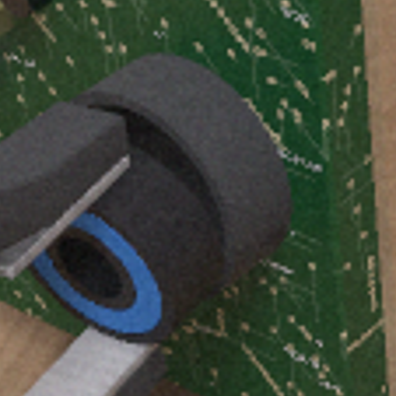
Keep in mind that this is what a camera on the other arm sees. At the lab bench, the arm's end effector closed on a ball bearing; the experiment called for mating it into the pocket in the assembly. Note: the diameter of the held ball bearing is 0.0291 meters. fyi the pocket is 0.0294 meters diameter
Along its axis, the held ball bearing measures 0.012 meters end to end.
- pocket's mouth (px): (143, 200)
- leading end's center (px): (140, 217)
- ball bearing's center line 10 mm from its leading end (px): (97, 260)
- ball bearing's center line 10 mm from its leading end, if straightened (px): (91, 251)
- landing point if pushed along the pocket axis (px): (158, 204)

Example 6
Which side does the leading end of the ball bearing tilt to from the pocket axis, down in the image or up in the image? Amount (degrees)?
9° up

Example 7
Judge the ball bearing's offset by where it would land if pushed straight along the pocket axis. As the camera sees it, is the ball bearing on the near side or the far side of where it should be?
the near side

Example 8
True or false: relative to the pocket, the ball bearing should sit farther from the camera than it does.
True
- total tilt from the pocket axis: 9°
